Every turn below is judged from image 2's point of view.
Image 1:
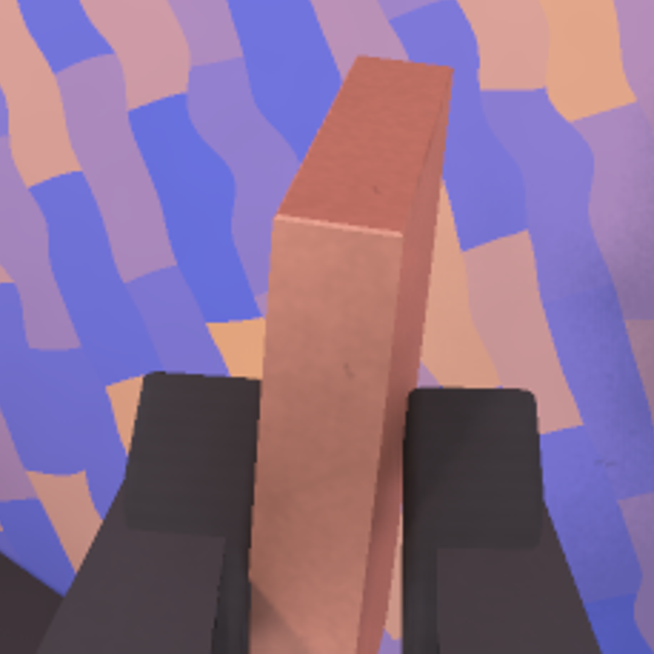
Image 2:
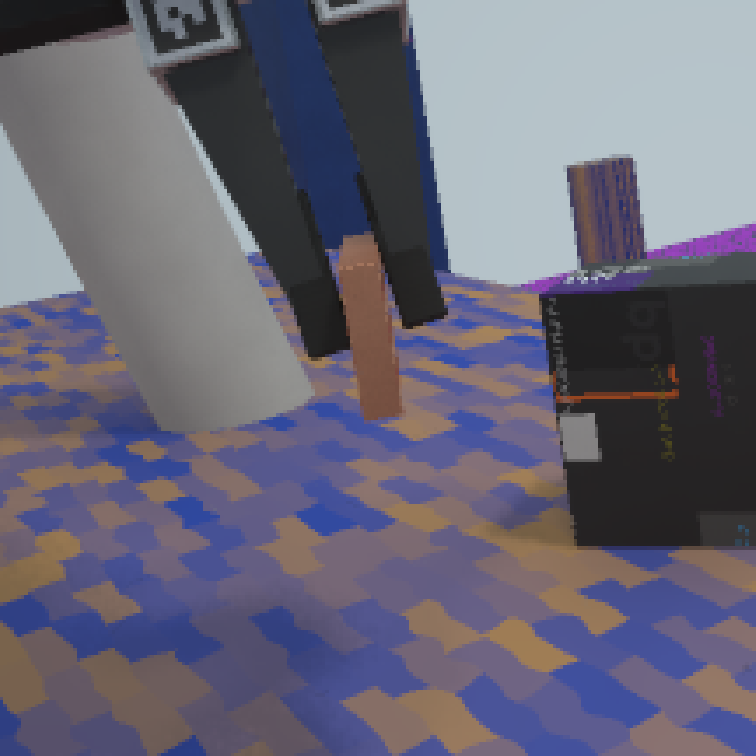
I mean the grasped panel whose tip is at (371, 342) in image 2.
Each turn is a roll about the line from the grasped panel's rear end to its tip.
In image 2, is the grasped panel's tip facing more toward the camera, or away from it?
Toward

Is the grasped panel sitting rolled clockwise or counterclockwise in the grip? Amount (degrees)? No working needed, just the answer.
Clockwise, 8.3°
